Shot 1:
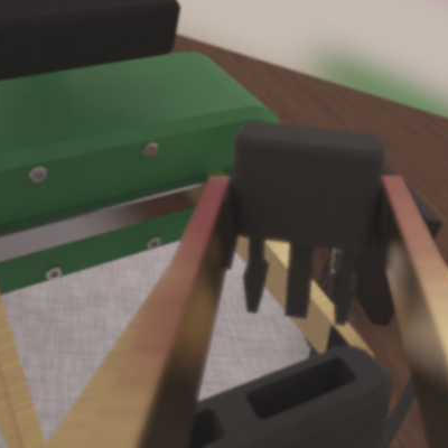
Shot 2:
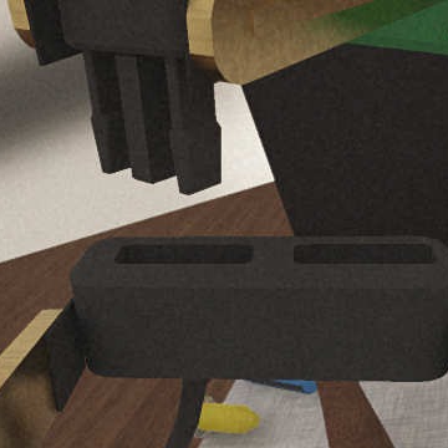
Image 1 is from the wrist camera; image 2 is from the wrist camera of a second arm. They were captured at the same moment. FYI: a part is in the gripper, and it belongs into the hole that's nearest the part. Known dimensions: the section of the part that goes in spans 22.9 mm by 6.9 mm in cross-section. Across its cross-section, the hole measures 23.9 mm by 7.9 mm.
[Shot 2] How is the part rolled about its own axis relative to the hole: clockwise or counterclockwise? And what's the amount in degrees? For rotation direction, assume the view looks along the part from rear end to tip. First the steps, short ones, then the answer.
Across its tip, its midline runs from (142, 183) to (175, 171)
Matched to the hole, that would run from (154, 184) to (163, 170)
So it's rolled about 37° clockwise
=> clockwise, 37°

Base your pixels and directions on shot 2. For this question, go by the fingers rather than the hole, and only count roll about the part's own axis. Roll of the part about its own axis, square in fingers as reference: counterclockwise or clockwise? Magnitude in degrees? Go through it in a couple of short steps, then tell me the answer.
Across its tip, its midline runs from (142, 183) to (175, 171)
Square in the fingers, that would run from (144, 183) to (173, 171)
So it's rolled about 7° clockwise
=> clockwise, 7°

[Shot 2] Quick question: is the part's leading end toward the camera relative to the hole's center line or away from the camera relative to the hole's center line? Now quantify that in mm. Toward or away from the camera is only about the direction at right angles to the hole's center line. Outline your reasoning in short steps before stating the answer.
Shot 2: tip at (159, 177), hole at (184, 253)
Shot 1: tip at (297, 308), hole at (302, 386)
Let g be the gap along the axis, d the offset away from shot 2's camera, and s the offset to the right in shot 2
s ≈ -2.8 mm
In shot 2 it looks 12.1 mm out along the axis: 0.91 g + 0.41 d + 0.01 s = 12.1
In shot 1 it looks 15.3 mm out along the axis: 0.69 g - 0.51 d - 0.51 s = 15.3
Solving: g = 15.9 mm, d = -5.7 mm
=> toward, 5.7 mm

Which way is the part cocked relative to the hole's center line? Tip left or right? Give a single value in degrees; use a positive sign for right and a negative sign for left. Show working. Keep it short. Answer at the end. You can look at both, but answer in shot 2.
Tip at (159, 177)
20 mm back along its center line: (142, 38)
If it were straight, that would be at (143, 38)
The difference has a component of 1.5 px left
At about 7.23 px/mm, that's 1.5 / 7.23 = 0.2 mm
Its rear end leans asin(0.2 / 20) = 1° that way, so its tip points right
=> 1

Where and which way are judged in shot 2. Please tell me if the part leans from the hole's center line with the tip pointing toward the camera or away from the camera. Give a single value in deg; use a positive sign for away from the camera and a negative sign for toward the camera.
-1
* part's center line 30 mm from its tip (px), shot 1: (307, 182)
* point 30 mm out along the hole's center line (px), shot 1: (309, 270)
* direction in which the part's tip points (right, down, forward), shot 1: [-0.06, 0.89, 0.44]
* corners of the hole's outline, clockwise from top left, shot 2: (123, 244), (254, 244), (251, 263), (111, 263)
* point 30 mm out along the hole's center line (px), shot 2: (167, 73)
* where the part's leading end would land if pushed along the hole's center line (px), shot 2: (169, 269)
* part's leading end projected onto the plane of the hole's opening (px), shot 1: (294, 364)

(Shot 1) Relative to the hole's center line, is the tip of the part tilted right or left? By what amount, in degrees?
left, 1°

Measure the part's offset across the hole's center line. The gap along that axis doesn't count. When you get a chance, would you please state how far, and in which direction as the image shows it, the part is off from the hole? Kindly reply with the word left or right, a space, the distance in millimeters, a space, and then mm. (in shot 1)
left 1.9 mm

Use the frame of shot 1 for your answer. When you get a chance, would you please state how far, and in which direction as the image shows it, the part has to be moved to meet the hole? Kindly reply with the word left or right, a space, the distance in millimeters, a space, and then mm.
right 1.9 mm

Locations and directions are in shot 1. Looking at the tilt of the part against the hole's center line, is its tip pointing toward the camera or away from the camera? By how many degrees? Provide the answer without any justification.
0°
